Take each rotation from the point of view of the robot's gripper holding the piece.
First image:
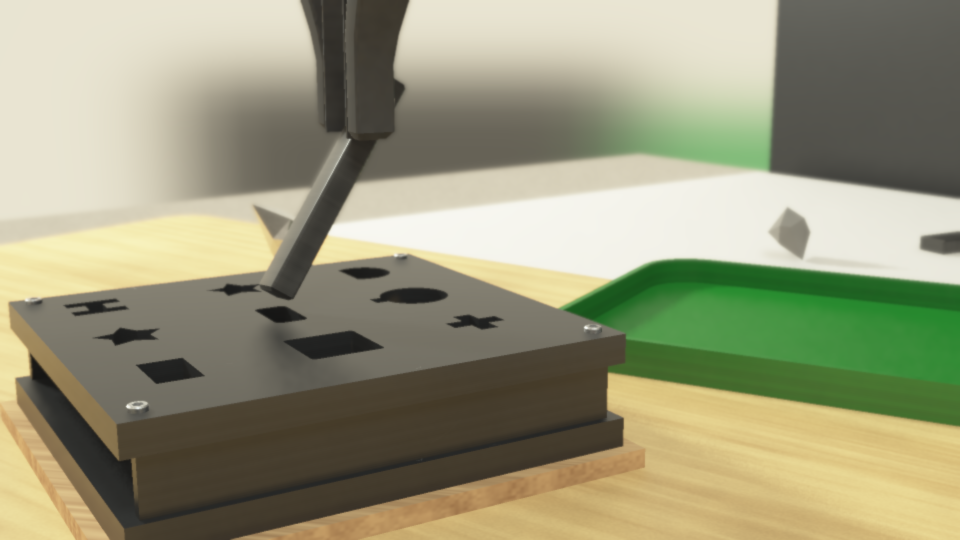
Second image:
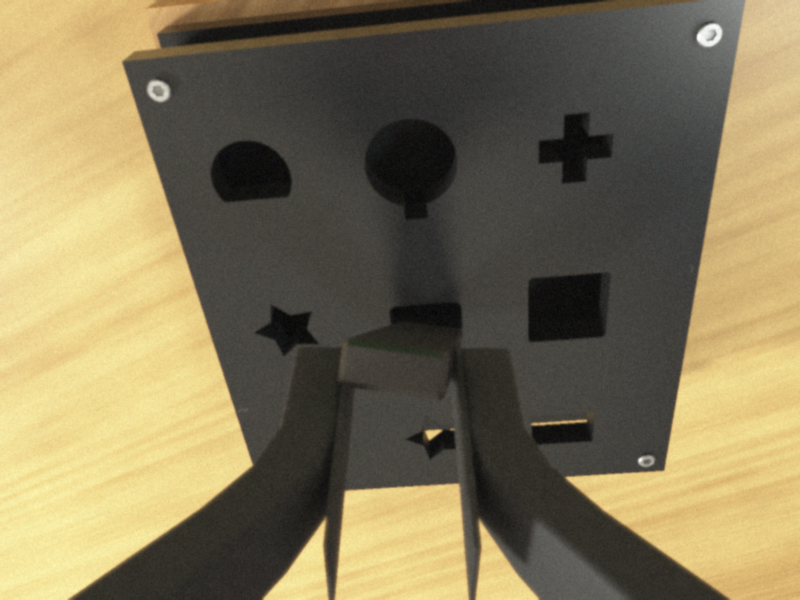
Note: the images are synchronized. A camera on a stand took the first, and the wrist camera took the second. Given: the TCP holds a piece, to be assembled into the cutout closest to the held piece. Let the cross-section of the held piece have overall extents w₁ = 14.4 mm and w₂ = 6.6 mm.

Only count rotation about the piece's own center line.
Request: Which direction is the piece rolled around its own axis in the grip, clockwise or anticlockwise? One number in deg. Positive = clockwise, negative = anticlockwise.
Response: 7
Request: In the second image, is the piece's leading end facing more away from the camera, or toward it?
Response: Away
